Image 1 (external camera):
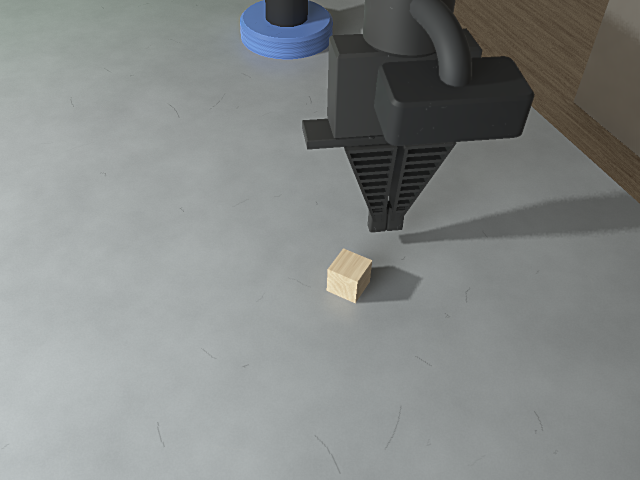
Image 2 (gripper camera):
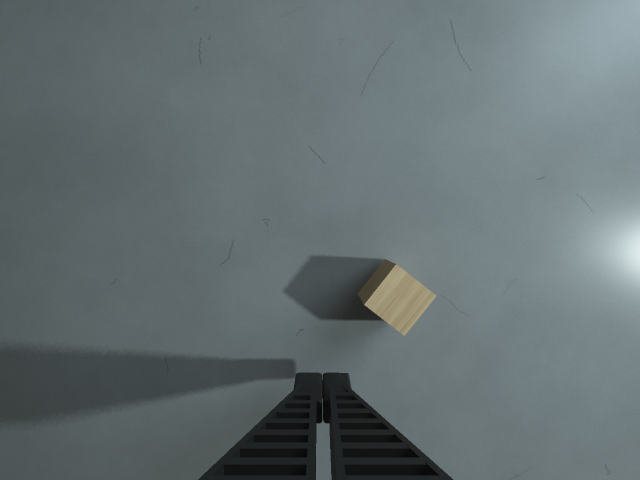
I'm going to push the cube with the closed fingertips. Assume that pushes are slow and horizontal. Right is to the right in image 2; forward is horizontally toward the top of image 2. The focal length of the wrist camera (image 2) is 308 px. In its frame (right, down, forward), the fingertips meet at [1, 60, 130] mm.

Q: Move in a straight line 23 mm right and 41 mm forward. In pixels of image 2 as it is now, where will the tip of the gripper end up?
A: [378, 285]

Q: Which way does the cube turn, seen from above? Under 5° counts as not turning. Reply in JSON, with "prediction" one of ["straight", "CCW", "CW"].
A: {"prediction": "CW"}
